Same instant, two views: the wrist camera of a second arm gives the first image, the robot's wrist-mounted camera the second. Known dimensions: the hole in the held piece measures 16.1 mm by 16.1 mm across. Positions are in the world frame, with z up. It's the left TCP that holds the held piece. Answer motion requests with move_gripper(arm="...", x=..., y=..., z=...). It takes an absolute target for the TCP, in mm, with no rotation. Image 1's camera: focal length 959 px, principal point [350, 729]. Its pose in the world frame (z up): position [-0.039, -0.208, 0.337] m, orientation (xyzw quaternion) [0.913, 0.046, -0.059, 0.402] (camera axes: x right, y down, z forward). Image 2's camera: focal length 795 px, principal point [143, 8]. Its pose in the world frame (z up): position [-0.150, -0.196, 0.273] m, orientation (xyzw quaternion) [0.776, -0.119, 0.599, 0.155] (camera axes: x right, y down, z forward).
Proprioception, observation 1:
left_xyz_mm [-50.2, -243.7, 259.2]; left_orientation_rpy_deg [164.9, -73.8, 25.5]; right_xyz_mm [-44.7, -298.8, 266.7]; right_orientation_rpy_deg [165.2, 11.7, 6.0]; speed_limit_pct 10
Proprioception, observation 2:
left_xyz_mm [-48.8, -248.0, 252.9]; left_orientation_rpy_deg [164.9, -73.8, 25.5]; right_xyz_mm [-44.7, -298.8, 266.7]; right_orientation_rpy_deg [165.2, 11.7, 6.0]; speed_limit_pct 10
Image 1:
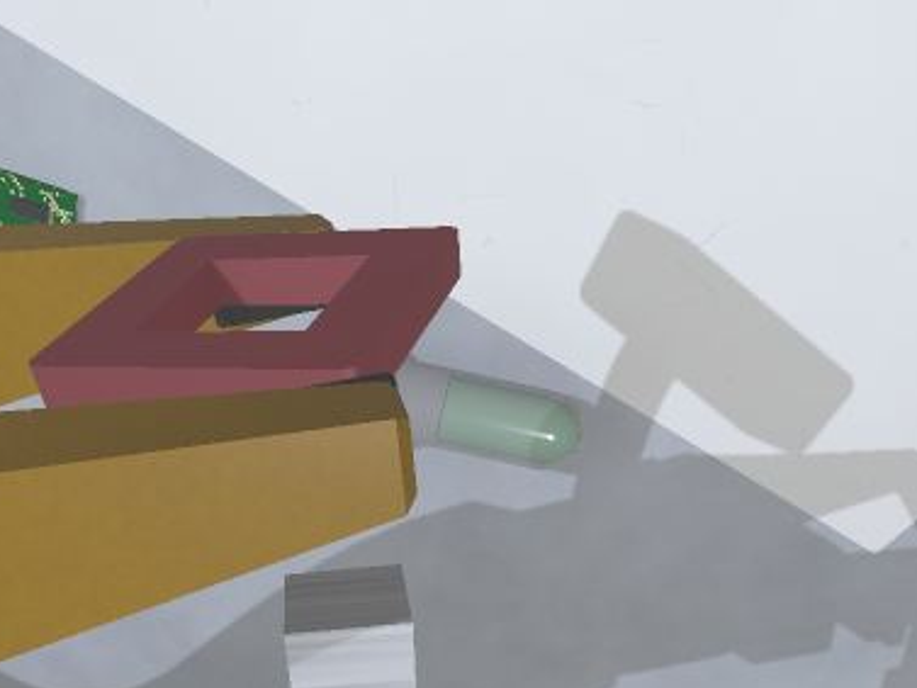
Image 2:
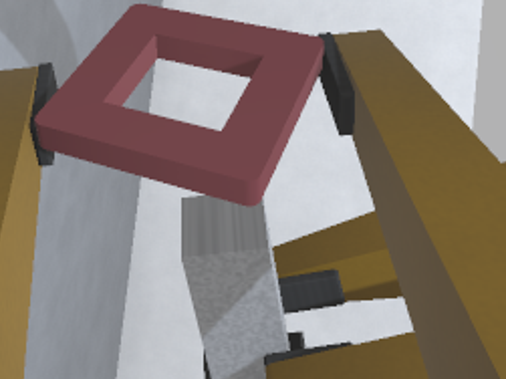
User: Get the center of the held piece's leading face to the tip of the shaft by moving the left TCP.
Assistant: move_gripper(arm="left", x=-39.9, y=-272.9, z=257.2)
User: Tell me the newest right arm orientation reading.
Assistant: [165.2, 11.7, 6.0]
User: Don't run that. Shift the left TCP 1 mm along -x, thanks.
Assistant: move_gripper(arm="left", x=-49.8, y=-248.0, z=252.9)
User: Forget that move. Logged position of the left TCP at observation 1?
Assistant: [-50.2, -243.7, 259.2]
